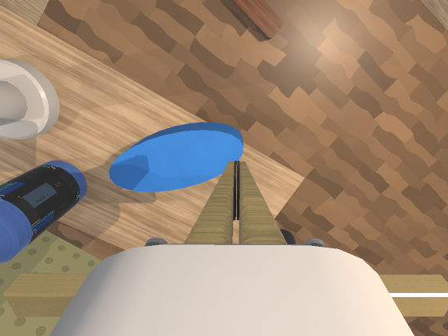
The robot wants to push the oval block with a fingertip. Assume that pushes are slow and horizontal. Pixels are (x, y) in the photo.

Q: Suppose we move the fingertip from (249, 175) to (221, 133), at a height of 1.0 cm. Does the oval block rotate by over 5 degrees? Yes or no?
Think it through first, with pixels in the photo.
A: In the photo, it goes mostly up.
The center of mass is at (179, 156).
The push's line passes right of the center of mass.
Pushing up, right of the center of mass, turns it counterclockwise.
Answer: Yes
